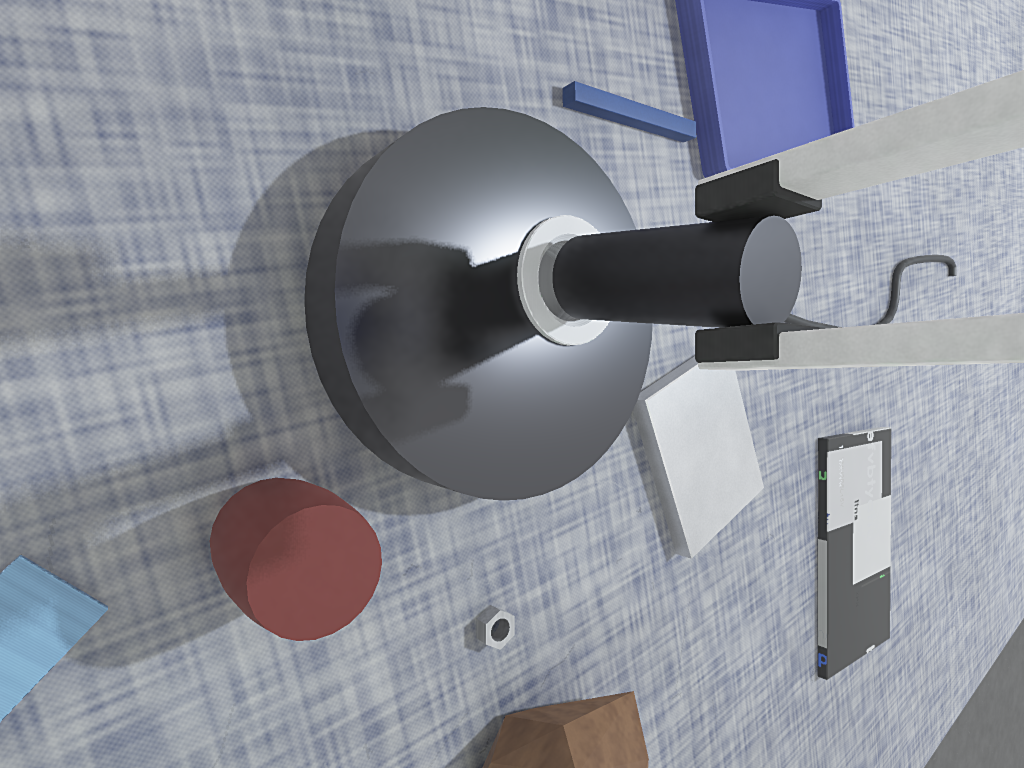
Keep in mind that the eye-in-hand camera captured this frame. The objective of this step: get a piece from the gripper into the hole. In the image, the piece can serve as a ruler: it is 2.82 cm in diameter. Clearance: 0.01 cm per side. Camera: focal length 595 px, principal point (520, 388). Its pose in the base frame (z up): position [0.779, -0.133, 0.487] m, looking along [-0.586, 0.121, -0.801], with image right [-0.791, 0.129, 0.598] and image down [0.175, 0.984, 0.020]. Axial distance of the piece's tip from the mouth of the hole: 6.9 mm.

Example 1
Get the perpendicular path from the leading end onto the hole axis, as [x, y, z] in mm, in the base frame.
[-1.4, 0.2, 0.0]
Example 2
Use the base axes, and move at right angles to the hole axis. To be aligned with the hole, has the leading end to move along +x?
No
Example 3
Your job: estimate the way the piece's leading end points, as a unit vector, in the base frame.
[-0.01, -0.11, -0.99]
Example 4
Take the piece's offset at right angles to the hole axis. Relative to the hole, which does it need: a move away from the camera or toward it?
away
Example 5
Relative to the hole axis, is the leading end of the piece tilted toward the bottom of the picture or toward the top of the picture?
Up
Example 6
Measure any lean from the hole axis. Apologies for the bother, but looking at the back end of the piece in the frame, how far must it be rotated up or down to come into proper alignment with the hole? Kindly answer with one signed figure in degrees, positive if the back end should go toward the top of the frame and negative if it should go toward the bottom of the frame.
+6°
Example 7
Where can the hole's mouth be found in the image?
(573, 280)
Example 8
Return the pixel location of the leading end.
(584, 277)
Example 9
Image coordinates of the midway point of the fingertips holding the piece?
(718, 278)
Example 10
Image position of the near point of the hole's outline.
(542, 286)
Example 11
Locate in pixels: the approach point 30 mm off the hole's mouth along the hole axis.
(638, 268)
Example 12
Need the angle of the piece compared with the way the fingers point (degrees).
8°
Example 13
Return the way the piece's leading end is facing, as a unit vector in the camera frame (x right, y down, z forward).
[-0.60, -0.13, 0.79]
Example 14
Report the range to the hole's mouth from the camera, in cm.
21.3 cm
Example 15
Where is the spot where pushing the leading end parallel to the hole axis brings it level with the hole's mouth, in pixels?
(570, 280)
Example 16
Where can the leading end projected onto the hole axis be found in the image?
(587, 278)
